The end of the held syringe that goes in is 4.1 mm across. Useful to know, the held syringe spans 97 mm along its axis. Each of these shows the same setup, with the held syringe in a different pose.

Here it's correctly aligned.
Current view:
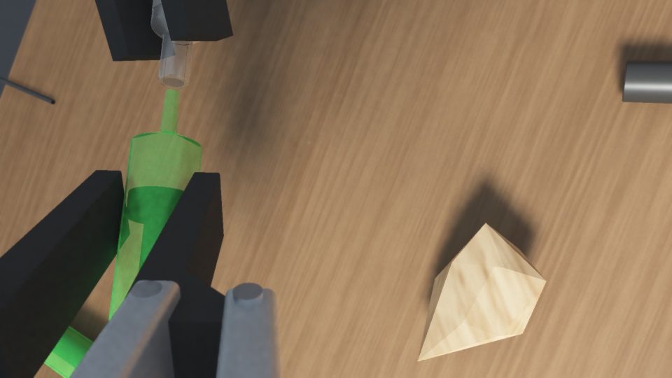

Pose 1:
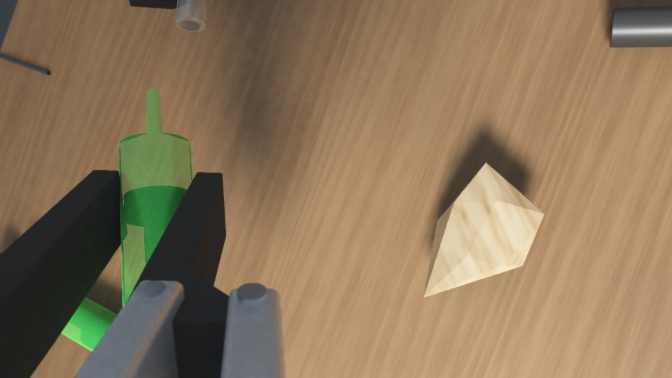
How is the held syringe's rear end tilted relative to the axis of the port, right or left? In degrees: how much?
6° right
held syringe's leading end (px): [152, 92]
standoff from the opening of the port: 20.0 mm

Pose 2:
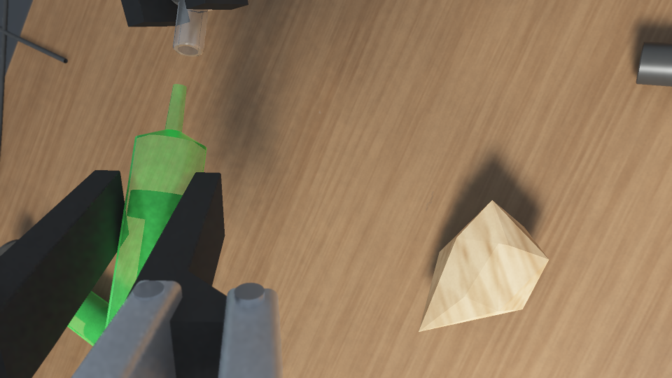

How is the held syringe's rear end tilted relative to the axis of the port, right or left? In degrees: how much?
1° left

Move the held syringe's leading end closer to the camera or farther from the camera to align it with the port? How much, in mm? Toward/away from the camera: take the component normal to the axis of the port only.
3.2 mm farther

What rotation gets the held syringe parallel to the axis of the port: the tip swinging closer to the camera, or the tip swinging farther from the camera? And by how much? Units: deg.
6° farther
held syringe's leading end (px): [179, 86]
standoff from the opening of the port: 11.2 mm
